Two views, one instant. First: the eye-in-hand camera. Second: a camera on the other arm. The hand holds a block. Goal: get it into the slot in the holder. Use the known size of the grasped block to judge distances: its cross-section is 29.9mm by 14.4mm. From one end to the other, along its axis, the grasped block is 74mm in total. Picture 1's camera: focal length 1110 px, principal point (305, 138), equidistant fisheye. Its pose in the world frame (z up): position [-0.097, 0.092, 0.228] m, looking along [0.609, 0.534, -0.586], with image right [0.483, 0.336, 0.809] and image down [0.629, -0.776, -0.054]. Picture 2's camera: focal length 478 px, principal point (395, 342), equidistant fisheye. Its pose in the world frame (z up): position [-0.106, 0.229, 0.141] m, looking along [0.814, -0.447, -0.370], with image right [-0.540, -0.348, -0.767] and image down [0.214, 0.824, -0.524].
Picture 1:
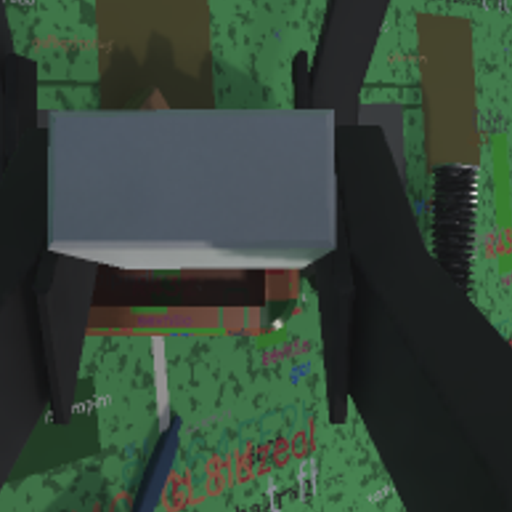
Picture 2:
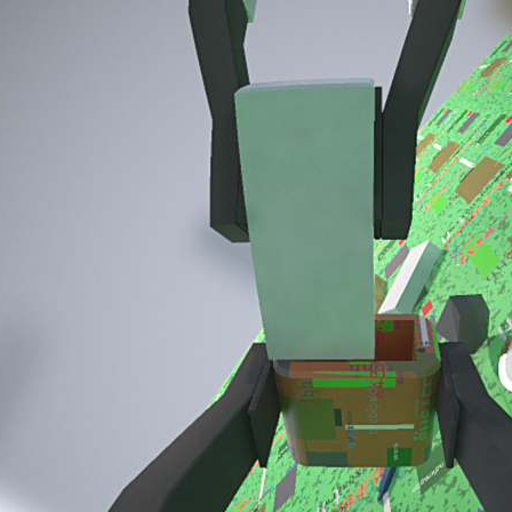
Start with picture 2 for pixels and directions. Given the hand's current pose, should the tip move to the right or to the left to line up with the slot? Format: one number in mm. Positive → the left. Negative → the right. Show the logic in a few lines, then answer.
Tip at (323, 345), slot at (355, 339)
Gap along the axis ≈ 0.1 mm
Pushed straight in, it lands at (323, 346)
Its miss has a component of 33.1 px to the left
Scale that way ≈ 3.39 px/mm
Offset = 33.1 / 3.39 = 9.8 mm
=> -9.8
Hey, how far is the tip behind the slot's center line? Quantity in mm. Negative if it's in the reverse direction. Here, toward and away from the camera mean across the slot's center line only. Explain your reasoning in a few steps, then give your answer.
Tip at (323, 345), slot at (355, 339)
Gap along the axis ≈ 0.1 mm
Pushed straight in, it lands at (323, 346)
Its miss has a component of 4.6 px toward the viewer
Scale that way ≈ 2.02 px/mm
Offset = 4.6 / 2.02 = 2.3 mm
=> -2.3
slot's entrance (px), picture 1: (157, 245)
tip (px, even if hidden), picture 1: (213, 225)
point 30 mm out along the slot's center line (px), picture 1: (140, 234)
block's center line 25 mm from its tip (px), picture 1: (207, 214)
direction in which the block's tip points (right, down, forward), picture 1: [-0.05, 0.14, 0.99]
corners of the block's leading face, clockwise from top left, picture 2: (279, 333), (371, 332), (371, 359), (272, 359)
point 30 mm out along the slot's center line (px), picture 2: (352, 247)
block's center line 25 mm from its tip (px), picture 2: (317, 269)
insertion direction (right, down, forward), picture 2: [-0.02, 0.80, 0.60]
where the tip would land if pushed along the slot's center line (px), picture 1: (213, 225)
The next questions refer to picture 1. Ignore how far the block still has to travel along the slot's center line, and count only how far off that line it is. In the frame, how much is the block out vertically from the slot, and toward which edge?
3.4 mm, toward the top edge
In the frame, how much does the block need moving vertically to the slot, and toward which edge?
3.4 mm, toward the bottom edge
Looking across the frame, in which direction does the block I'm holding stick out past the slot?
To the right.
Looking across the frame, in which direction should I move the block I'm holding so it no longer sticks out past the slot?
To the left.
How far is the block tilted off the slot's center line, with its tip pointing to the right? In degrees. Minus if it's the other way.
0
